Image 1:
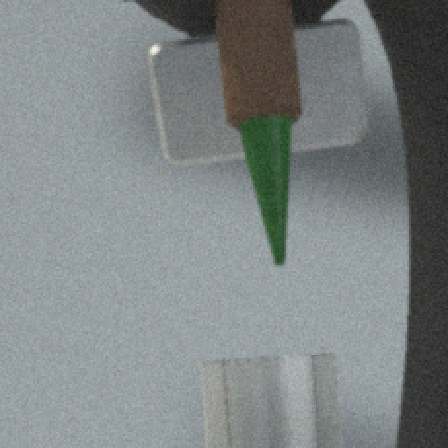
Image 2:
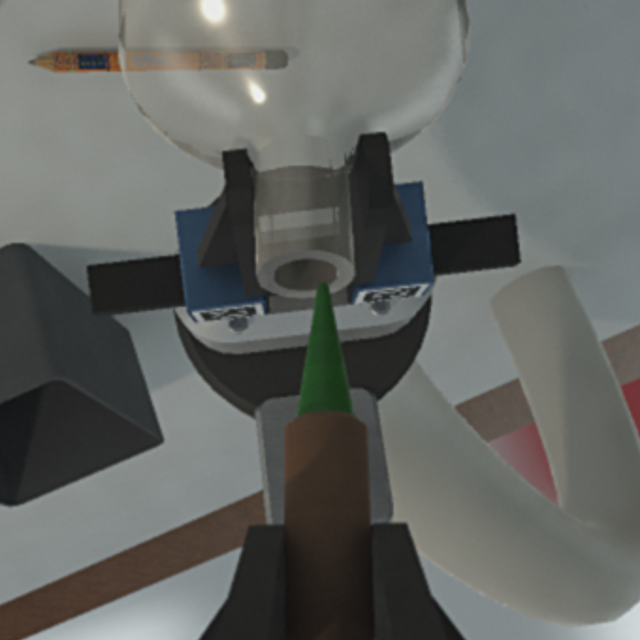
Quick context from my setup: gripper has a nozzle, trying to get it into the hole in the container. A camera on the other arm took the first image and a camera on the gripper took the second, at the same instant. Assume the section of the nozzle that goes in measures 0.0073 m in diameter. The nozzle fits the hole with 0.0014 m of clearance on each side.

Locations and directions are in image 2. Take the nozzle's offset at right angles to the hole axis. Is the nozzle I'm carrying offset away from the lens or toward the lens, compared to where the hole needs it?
It's offset toward the lens.

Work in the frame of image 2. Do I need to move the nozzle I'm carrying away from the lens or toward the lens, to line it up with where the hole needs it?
I need to move it away from the lens.

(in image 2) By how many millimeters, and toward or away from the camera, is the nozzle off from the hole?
20.7 mm toward the camera.

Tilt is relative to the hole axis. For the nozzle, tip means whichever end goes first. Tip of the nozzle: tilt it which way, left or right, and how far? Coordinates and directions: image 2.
2° to the left

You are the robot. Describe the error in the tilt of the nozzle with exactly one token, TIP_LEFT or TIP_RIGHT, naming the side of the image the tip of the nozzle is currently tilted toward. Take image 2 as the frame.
TIP_RIGHT

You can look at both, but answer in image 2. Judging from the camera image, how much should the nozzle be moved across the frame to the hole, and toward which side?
2.3 mm toward the left

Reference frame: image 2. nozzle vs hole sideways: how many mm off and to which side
2.3 mm, right
